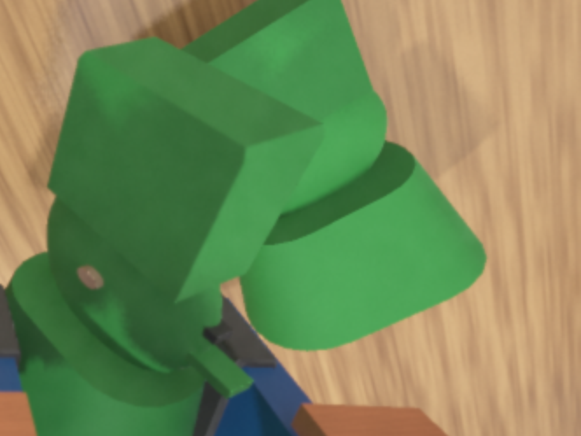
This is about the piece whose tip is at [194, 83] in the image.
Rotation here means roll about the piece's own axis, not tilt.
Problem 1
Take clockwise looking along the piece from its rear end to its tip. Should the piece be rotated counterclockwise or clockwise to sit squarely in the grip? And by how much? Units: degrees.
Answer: counterclockwise, 27 degrees
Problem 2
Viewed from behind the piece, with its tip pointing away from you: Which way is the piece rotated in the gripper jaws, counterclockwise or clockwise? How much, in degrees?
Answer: clockwise, 27 degrees
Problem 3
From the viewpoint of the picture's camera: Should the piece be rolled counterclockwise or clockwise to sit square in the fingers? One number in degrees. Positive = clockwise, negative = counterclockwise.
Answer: 27
